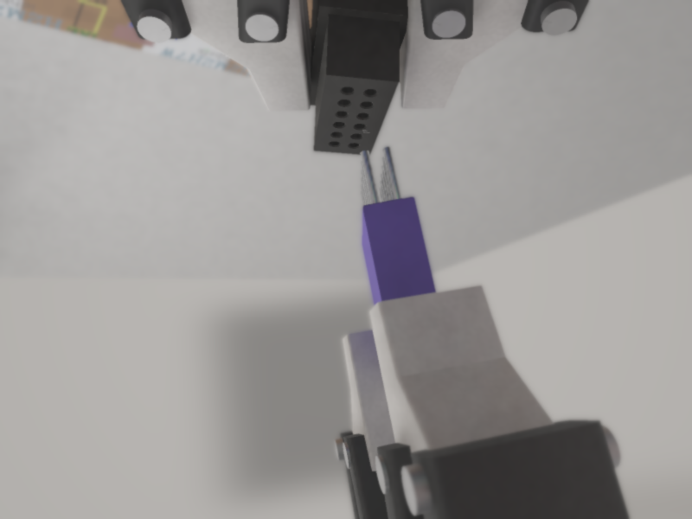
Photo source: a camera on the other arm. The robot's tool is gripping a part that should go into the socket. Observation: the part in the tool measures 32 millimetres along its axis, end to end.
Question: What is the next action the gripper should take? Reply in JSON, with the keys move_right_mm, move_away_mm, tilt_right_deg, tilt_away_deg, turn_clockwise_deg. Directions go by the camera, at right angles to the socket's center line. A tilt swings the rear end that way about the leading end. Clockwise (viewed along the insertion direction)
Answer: {"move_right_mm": -4.1, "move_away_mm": -6.1, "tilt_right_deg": -12, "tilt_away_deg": -2, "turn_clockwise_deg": 9}
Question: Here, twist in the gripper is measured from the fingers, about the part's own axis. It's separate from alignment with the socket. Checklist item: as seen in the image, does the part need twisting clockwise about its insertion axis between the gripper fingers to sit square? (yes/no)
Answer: Yes
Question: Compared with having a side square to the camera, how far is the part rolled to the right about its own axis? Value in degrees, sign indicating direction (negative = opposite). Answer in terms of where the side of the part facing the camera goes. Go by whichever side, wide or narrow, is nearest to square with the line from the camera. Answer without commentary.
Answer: 6
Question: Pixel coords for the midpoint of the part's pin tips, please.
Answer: (374, 171)
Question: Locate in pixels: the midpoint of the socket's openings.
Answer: (351, 120)
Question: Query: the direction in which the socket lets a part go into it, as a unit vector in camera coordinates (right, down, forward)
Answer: [0.03, -0.97, 0.25]
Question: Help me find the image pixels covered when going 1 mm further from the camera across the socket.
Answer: 3.0
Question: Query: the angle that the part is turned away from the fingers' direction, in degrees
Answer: 0°
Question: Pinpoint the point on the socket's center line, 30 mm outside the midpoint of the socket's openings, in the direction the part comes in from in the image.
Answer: (346, 300)
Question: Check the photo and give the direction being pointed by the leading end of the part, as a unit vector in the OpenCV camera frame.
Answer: [-0.18, -0.96, 0.22]
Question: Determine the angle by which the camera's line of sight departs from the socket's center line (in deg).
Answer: 61°
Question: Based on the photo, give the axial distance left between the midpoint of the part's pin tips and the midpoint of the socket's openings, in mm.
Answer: 6 mm
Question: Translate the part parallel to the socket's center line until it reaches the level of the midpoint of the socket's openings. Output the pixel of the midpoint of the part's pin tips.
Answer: (374, 138)
